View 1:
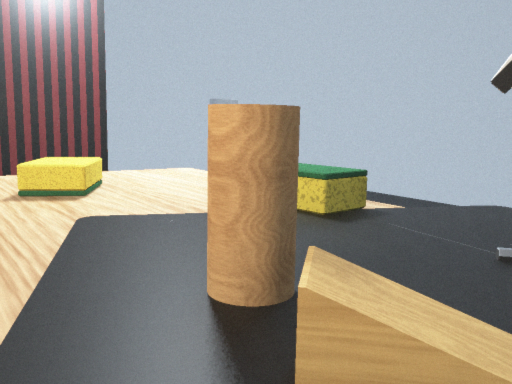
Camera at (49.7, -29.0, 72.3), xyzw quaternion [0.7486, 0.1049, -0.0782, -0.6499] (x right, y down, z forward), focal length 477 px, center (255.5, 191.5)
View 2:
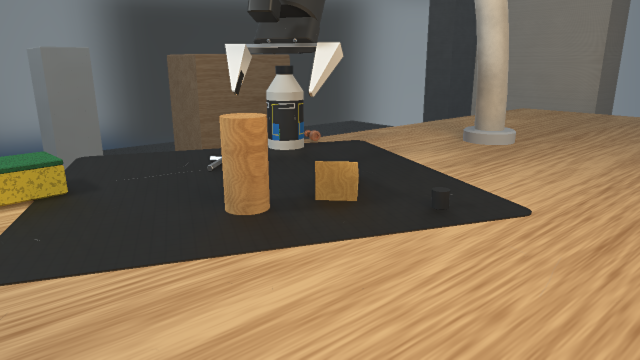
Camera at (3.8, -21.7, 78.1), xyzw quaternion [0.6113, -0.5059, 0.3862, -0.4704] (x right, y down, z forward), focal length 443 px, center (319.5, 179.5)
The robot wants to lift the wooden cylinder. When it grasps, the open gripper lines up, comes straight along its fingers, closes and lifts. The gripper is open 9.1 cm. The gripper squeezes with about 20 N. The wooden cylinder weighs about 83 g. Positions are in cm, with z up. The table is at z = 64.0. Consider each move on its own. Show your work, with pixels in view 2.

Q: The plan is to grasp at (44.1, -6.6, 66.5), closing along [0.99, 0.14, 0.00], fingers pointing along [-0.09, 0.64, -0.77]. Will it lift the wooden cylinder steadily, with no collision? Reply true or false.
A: Open fingertips: (237, 196) and (256, 171)
Their height above the table: 2.5 cm
Way in: clear.
The fingers overlap it by 3.9 cm from their tips.
Width at the pads: 4.3 cm
Once gripped, the pads press on it head-on.
Weight: about 83 g
Center of mass: (245, 162)
The pads can hold that.
Answer: true

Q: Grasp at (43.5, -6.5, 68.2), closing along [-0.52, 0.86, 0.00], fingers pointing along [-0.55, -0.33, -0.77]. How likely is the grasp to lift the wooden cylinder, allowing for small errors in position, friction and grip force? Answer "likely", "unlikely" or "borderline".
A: Open fingertips: (195, 171) and (289, 163)
Their height above the table: 4.2 cm
Way in: clear.
The fingers overlap it by 4.0 cm from their tips.
Width at the pads: 4.3 cm
Once gripped, the pads press on it head-on.
Weight: about 83 g
Center of mass: (245, 162)
The pads can hold that.
Answer: likely

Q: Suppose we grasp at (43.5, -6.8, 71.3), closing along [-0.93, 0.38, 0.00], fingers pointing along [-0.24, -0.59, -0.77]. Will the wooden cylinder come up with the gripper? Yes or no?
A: Open fingertips: (209, 142) and (275, 128)
Their height above the table: 7.3 cm
Way in: clear.
The fingers overlap it by 2.8 cm from their tips.
Width at the pads: 4.3 cm
Once gripped, the pads press on it head-on.
Weight: about 83 g
Center of mass: (245, 162)
The pads can hold that.
Answer: Yes

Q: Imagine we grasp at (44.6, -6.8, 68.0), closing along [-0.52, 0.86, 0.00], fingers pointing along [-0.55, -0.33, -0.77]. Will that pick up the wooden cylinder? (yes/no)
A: Open fingertips: (204, 170) and (294, 163)
Their height above the table: 4.0 cm
Way in: clear.
The fingers overlap it by 2.8 cm from their tips.
Width at the pads: 4.2 cm
Once gripped, the pads press on it about 10° from head-on.
Weight: about 83 g
Center of mass: (245, 162)
The pads can hold that.
Answer: yes
